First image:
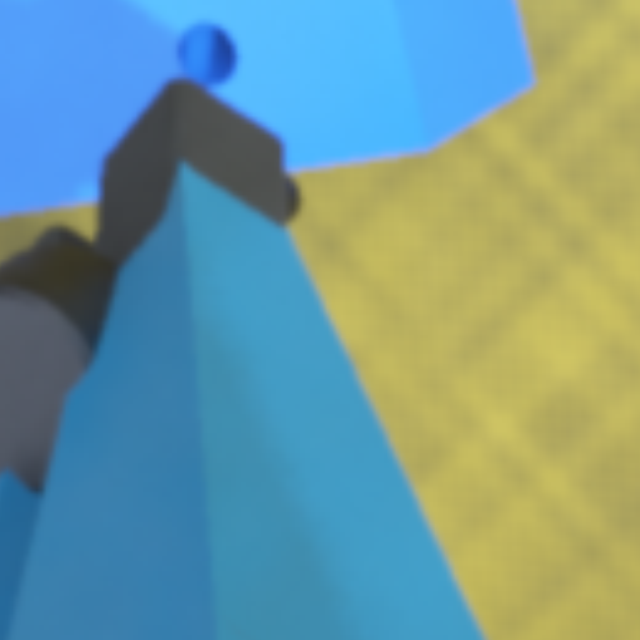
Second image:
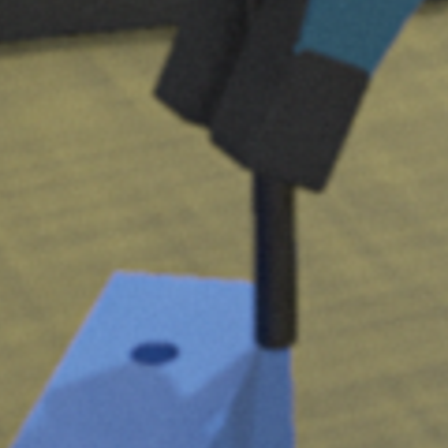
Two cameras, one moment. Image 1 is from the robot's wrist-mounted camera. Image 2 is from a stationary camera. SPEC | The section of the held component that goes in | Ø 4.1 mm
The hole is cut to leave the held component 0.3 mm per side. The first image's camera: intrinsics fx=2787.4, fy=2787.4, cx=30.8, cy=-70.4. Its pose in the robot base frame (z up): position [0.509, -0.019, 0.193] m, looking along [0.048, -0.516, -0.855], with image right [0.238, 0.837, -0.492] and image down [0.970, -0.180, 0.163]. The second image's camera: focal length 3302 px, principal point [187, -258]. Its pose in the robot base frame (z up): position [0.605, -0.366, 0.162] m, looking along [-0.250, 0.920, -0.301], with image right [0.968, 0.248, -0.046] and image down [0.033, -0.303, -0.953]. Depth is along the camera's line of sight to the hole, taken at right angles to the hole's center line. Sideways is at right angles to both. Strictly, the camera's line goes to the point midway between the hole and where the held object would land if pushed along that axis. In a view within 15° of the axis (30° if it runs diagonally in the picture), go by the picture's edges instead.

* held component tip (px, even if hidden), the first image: [275, 195]
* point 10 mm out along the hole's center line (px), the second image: [149, 252]
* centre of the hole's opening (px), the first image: [207, 54]
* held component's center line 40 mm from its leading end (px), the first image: [42, 363]
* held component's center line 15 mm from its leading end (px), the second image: [273, 186]
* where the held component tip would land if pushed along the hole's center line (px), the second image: [275, 347]
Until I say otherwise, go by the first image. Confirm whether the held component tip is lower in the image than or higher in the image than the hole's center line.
lower
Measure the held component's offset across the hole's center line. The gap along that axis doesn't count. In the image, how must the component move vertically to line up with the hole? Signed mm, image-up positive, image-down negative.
+10.8 mm
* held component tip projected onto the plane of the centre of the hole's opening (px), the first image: [277, 194]
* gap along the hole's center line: 0.3 mm
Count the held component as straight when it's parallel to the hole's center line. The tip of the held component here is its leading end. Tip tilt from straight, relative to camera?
5° away from the camera.
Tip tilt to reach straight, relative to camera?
5° toward the camera.
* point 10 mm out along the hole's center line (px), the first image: [142, 84]
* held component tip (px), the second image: [275, 344]
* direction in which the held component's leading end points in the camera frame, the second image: [0.02, 0.98, 0.22]
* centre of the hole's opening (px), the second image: [154, 353]
